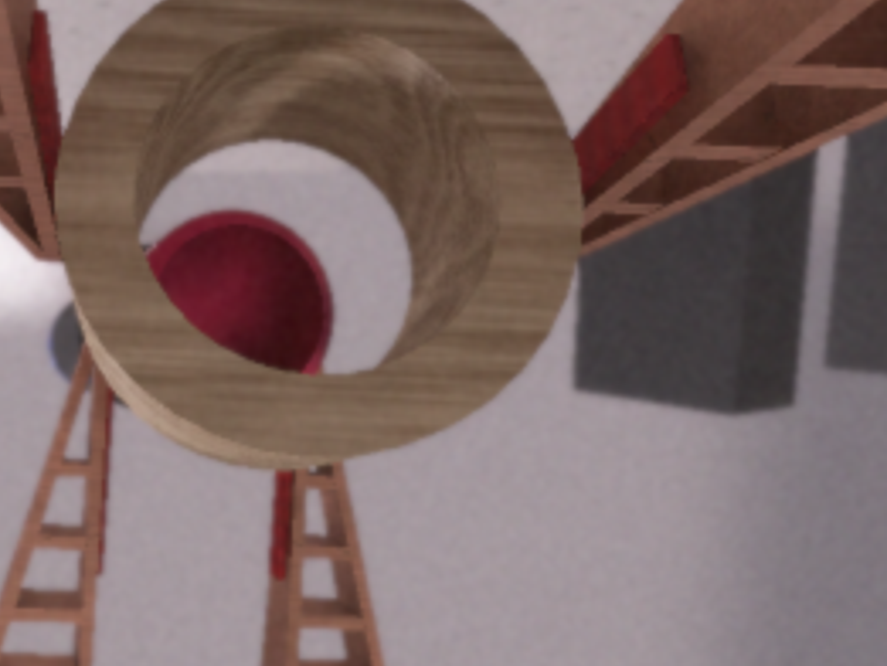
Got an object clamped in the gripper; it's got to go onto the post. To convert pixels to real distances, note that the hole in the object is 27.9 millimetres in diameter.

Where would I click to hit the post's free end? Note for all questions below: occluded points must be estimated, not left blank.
[238, 313]
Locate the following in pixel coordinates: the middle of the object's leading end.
[272, 271]
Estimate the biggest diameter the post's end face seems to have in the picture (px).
177 px
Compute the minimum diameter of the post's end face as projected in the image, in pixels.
171 px
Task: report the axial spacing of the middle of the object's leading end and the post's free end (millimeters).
6.3 mm
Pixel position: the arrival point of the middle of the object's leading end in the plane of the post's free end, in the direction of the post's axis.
[254, 277]
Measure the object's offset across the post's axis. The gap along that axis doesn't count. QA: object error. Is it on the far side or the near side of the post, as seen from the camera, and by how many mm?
Far side, 2.7 mm
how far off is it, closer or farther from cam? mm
farther, 2.7 mm
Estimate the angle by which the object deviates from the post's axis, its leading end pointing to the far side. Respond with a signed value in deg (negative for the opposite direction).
5
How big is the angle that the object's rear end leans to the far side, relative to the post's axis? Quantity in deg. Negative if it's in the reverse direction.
-5
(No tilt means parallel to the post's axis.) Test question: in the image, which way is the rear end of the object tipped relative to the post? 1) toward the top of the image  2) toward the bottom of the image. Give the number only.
1
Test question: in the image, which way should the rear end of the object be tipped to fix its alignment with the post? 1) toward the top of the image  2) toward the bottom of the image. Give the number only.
2
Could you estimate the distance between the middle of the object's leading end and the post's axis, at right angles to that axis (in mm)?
4.2 mm
